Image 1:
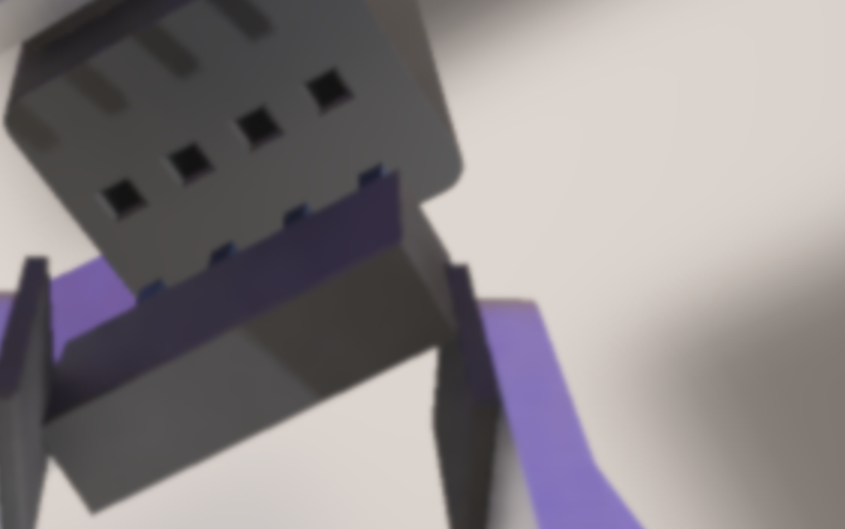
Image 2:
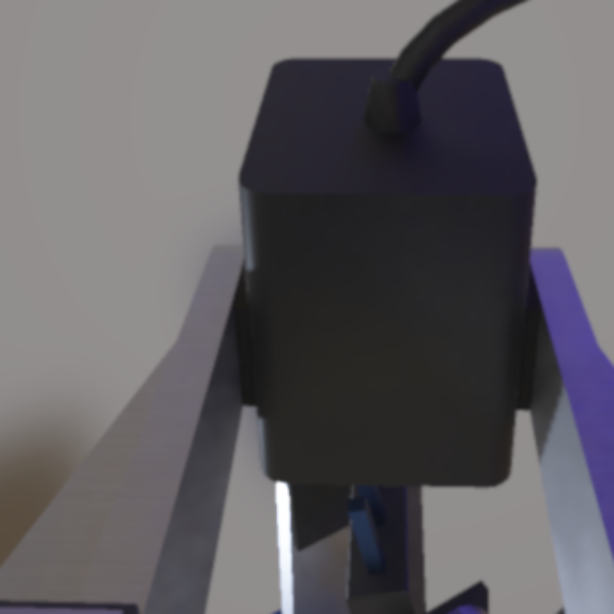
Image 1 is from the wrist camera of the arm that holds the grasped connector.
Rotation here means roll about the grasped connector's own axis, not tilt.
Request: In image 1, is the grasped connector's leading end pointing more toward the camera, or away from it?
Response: Away

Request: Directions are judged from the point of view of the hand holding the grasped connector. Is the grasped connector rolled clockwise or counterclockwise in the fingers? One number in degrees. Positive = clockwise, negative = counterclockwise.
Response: -32

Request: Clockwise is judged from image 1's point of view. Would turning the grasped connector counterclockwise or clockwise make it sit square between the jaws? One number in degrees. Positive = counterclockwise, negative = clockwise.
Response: -32

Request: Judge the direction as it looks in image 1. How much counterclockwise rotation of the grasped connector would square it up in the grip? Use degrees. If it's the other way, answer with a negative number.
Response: -32

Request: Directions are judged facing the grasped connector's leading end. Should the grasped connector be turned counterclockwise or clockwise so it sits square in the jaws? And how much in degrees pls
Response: Counterclockwise, 32 degrees
